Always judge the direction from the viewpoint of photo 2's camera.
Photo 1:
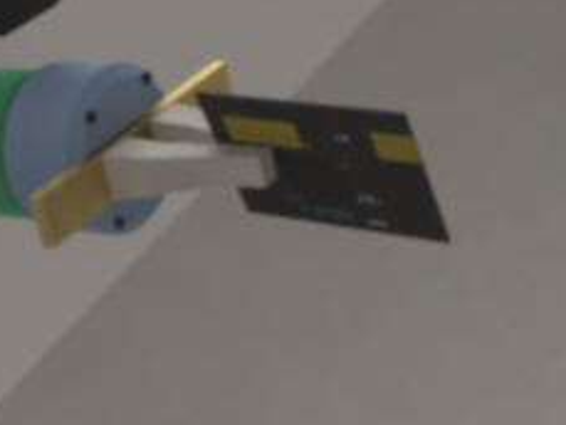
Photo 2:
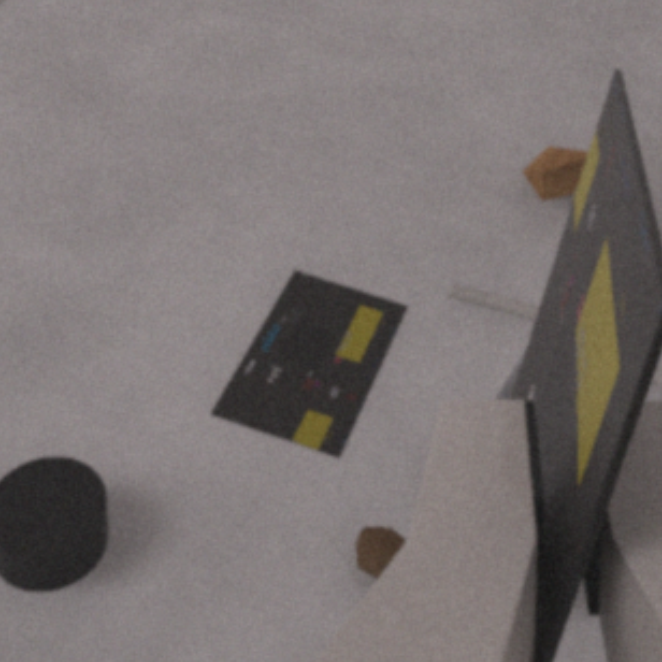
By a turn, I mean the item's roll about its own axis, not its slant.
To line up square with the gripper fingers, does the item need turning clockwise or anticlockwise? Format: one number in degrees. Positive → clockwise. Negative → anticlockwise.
-15
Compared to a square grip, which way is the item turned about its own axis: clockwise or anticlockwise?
clockwise
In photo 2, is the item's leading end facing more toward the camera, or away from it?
away
